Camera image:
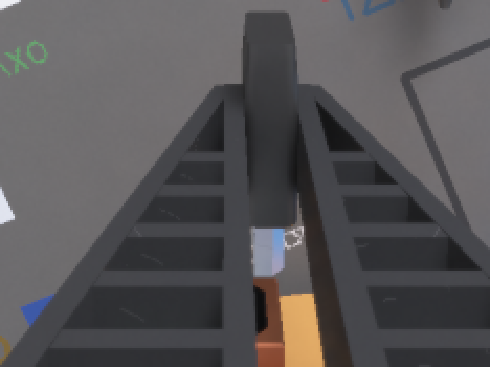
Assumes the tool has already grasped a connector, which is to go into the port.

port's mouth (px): [251, 308]
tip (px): [267, 253]
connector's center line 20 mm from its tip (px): [268, 131]
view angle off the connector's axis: 62°
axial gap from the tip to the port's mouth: 8.1 mm
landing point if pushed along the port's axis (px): [267, 301]

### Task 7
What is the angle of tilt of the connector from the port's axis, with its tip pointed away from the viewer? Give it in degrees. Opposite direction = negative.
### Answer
0

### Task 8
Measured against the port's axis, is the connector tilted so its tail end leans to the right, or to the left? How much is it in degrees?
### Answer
0°

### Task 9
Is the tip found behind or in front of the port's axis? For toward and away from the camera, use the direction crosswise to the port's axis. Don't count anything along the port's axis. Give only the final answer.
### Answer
behind
